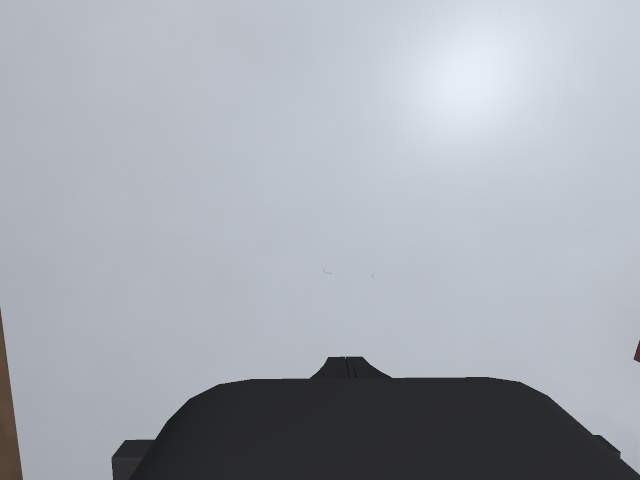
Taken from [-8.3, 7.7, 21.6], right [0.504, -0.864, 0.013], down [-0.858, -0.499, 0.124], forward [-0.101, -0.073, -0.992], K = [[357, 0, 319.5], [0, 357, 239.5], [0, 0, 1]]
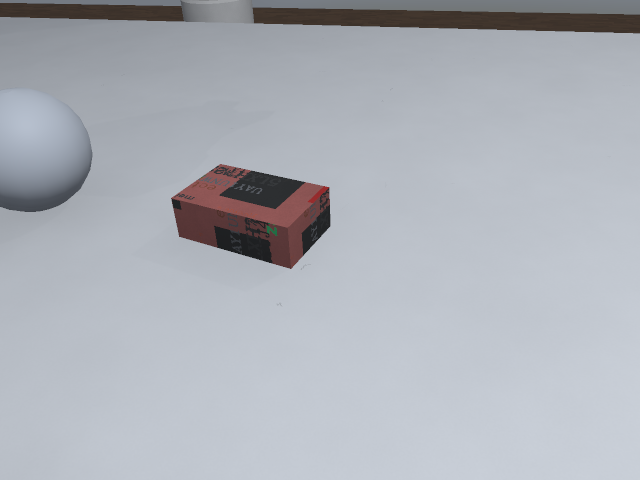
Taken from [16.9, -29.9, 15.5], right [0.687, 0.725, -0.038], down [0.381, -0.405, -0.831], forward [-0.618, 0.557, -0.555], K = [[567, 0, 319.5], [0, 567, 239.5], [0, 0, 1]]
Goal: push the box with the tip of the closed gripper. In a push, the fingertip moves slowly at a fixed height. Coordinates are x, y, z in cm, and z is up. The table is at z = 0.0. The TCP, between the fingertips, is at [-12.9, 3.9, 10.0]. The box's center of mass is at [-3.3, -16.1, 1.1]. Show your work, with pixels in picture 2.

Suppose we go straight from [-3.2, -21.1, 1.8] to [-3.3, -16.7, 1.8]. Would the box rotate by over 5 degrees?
Center of mass: [252, 212]
Path: [163, 242] to [241, 204]
The line of the push goes through the center of mass.
That leaves almost no lever to turn it.
Answer: No
